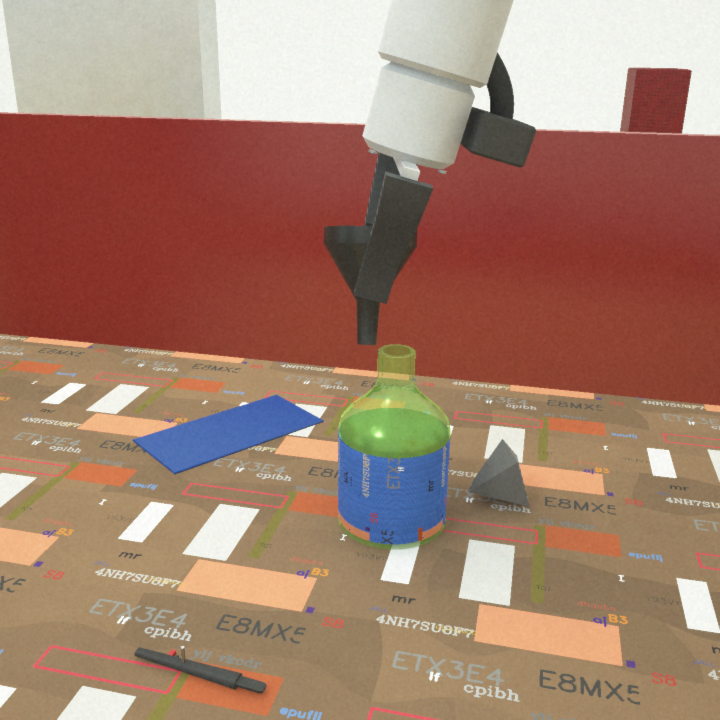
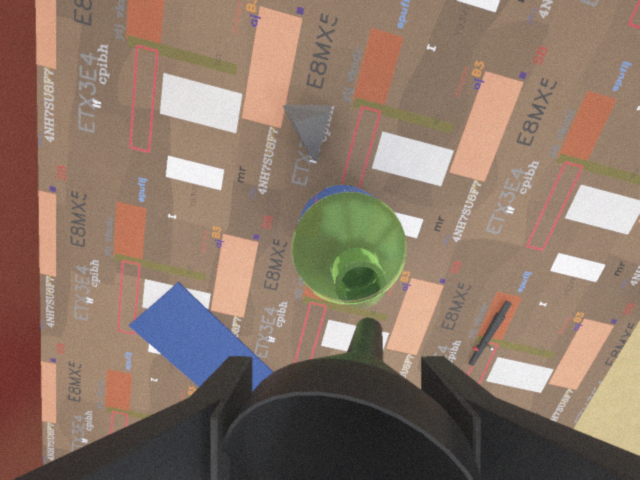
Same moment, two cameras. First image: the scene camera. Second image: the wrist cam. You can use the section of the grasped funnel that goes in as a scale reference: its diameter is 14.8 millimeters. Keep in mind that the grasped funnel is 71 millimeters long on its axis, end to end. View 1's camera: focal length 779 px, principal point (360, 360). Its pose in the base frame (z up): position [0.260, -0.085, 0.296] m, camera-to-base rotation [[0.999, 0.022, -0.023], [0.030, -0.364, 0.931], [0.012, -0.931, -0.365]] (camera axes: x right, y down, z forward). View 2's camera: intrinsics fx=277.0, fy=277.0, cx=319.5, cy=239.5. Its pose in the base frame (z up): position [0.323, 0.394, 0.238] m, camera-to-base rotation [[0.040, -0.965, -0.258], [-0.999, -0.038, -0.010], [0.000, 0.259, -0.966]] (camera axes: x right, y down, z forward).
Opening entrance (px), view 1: (396, 350)
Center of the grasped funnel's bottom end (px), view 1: (366, 344)
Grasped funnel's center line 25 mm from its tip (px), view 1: (368, 303)
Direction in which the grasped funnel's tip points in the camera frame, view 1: [-0.03, 0.99, 0.12]
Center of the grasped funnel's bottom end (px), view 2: (369, 329)
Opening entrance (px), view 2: (360, 285)
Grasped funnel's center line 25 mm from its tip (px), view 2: (363, 366)
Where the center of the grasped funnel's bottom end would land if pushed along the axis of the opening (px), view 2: (367, 322)
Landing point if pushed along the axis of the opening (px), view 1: (366, 352)

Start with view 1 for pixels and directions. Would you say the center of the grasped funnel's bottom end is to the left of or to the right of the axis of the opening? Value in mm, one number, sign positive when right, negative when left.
-19

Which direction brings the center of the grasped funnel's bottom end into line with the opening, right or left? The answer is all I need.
Right

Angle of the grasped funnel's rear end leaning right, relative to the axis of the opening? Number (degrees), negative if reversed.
1

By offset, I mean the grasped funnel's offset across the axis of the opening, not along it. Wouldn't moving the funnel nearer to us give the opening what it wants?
No

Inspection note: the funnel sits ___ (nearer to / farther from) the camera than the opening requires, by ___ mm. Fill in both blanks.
Nearer to, 4 mm

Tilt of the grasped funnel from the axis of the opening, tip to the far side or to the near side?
Near side

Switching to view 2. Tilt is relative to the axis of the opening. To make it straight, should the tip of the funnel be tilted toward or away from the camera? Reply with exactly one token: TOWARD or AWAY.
TOWARD

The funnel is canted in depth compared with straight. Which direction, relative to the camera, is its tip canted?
Away from the camera
